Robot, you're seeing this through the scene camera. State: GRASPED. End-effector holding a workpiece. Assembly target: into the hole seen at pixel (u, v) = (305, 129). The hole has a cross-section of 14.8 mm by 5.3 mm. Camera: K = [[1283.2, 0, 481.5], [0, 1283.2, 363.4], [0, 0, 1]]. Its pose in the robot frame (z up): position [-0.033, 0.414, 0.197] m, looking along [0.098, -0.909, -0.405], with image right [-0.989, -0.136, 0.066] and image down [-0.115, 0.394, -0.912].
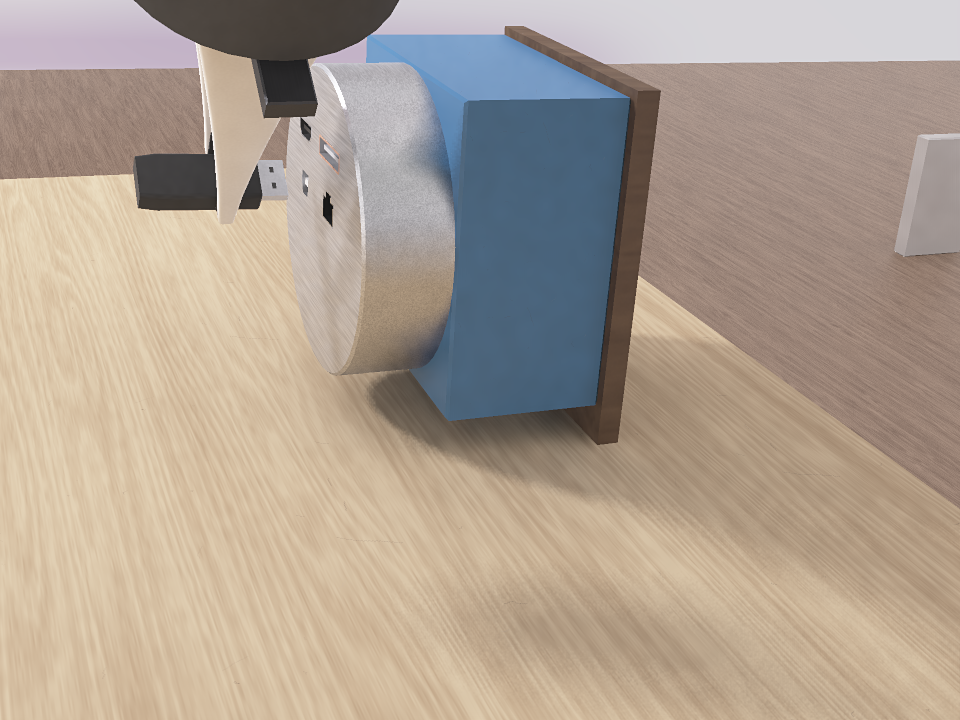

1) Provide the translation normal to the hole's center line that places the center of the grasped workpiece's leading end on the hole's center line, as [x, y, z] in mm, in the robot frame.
[5.4, -9.9, 14.2]
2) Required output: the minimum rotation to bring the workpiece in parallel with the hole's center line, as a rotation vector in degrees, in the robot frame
[-1, 2, 0]
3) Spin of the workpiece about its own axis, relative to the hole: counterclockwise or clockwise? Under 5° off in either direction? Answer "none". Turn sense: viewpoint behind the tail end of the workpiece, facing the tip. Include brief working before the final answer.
Across its tip, its midline runs from (281,163) to (287,199)
Matched to the hole, that would run from (279,175) to (289,187)
So it's rolled about 40° clockwise
So: Clockwise
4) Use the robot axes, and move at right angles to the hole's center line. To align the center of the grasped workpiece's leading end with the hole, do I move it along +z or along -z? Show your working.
Move toward the bottom of the picture ≈ -16.7 mm, along [-0.13, 0.23, -0.96]
Move to the far side ≈ 7.1 mm, along [0.46, -0.85, -0.27]
z: -16.7 × -0.96 + 7.1 × -0.27 = 14.1 mm
So: +z
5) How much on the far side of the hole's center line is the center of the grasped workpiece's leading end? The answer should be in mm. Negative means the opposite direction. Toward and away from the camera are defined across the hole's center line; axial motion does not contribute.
-7.1
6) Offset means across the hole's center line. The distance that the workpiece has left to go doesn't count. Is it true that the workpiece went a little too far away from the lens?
No
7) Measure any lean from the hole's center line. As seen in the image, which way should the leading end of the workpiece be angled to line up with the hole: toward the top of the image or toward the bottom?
top
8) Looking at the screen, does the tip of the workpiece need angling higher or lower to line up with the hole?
Higher
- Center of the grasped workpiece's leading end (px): (284,181)
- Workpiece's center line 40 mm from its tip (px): (160,182)
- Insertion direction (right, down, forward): [0.93, -0.09, 0.35]
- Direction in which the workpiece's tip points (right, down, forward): [0.93, -0.06, 0.36]
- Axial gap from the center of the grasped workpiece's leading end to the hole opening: 9.7 mm
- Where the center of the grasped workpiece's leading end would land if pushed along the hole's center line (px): (313,180)
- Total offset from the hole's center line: 18.1 mm
